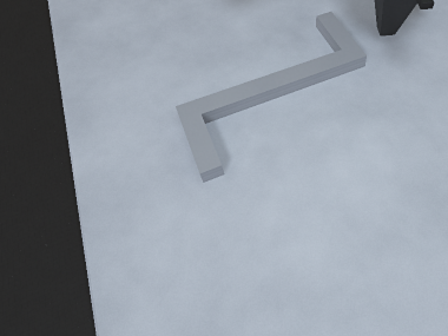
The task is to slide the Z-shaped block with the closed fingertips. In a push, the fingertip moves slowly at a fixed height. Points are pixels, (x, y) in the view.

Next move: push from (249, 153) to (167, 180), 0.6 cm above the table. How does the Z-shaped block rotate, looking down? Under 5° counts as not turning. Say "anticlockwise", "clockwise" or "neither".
clockwise

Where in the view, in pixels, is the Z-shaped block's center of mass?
(276, 85)

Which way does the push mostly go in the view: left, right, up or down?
left
